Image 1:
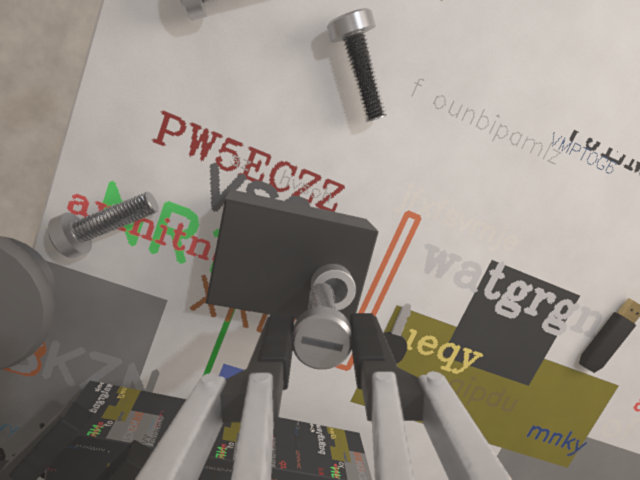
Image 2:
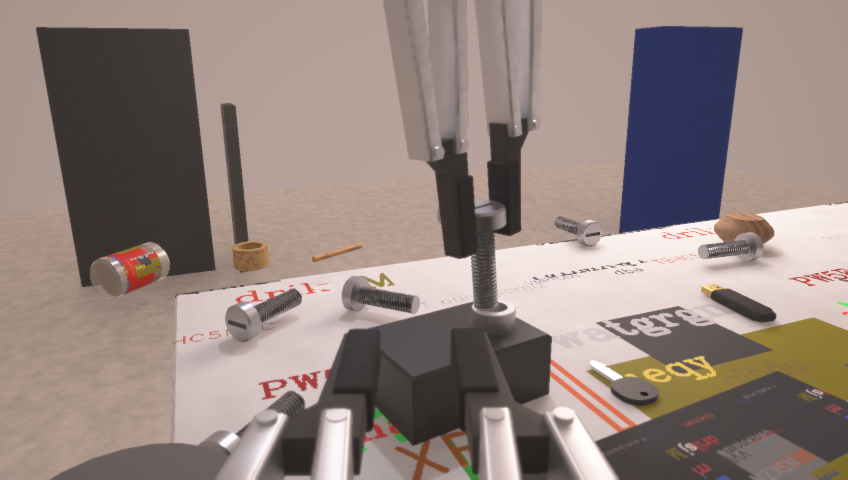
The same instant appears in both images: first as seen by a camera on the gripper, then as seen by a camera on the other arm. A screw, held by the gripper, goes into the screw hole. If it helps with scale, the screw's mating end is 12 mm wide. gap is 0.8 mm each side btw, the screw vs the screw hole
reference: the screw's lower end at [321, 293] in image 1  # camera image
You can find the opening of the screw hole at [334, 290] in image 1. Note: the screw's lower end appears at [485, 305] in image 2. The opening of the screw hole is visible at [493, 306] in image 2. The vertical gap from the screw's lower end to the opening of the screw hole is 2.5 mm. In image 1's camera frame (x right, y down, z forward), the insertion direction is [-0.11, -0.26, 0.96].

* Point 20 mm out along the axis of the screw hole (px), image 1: [340, 307]
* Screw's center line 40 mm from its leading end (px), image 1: [322, 331]
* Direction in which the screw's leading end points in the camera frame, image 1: [-0.01, -0.25, 0.97]
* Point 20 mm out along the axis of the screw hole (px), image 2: [494, 268]
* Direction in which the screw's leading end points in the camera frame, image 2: [0.09, 0.94, 0.32]
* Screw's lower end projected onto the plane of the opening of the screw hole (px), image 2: [485, 310]
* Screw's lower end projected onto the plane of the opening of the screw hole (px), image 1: [321, 291]
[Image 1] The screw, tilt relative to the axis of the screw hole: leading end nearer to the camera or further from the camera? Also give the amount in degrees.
Further, 2 deg
